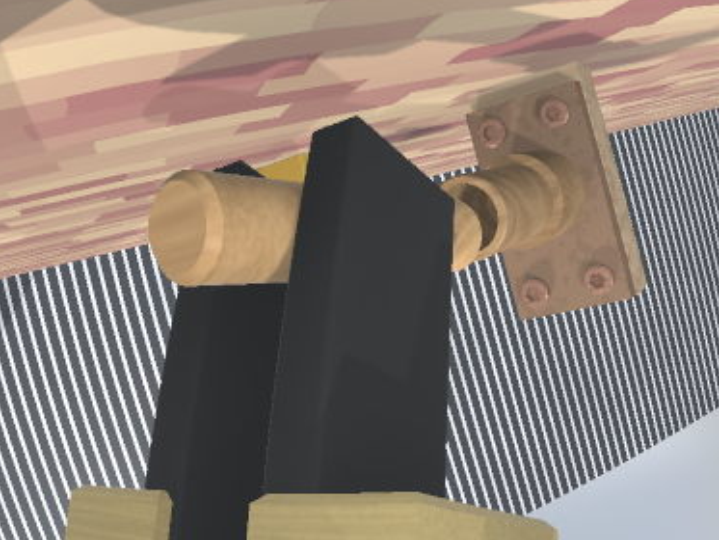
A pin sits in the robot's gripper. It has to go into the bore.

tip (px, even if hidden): (452, 235)
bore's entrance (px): (465, 218)
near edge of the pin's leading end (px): (477, 227)
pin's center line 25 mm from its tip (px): (349, 233)
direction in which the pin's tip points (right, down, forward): [0.43, 0.10, 0.90]
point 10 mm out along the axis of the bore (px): (436, 227)
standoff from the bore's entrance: 11 mm
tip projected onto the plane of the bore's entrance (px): (482, 225)
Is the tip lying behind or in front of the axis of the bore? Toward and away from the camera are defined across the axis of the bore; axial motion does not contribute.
in front
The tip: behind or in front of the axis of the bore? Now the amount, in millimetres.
in front, 3 mm
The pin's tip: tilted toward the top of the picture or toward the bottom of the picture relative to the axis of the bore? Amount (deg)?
down, 10°
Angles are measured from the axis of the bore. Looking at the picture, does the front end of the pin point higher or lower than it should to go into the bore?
lower
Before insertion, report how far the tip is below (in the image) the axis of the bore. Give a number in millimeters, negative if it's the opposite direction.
2
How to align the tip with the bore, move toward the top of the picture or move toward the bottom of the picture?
up
